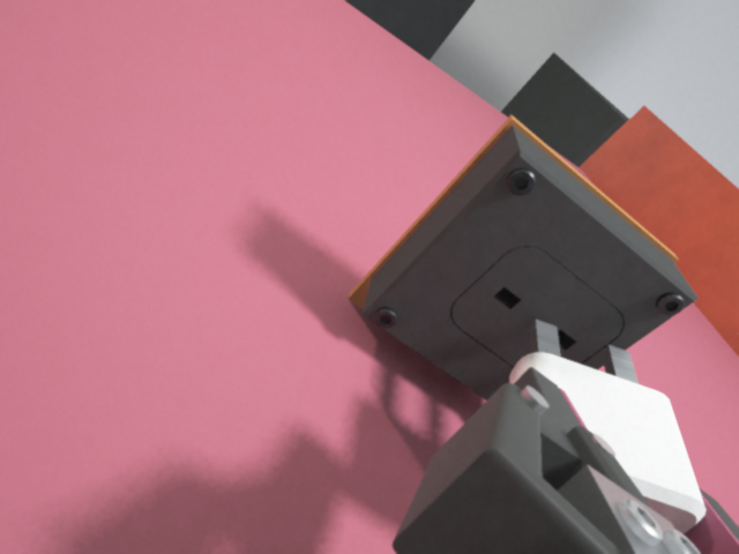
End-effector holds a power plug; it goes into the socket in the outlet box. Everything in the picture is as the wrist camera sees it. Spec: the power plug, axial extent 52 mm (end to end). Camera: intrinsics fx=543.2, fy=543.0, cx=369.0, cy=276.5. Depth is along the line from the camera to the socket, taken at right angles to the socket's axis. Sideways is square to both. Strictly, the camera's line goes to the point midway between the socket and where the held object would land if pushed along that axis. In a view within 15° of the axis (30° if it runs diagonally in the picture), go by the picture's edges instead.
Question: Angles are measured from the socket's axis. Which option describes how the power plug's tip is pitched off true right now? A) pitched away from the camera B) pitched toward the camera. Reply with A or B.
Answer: B

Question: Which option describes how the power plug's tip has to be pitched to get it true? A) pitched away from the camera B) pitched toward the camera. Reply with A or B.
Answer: A

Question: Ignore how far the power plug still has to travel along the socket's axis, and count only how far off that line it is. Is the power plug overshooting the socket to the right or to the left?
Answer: right

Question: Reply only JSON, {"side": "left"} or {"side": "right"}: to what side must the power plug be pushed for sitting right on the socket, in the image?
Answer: {"side": "left"}

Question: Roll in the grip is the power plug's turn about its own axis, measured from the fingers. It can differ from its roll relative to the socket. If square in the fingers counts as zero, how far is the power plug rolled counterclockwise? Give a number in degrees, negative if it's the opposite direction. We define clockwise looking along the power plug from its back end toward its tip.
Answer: +19.8

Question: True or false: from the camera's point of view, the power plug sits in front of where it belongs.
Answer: False

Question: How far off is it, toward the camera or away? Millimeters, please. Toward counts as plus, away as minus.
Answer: -8 mm

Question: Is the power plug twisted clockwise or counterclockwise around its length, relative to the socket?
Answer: counterclockwise

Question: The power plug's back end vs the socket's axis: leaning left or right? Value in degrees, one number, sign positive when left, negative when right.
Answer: +4.4

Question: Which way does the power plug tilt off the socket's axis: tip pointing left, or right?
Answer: right
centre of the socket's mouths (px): [535, 319]
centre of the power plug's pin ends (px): [578, 339]
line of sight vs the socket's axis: 36.0°
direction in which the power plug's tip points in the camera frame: [0.19, -0.57, 0.80]
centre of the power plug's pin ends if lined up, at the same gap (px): [536, 324]
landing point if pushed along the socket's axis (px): [577, 334]
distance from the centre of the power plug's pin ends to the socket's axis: 13 mm
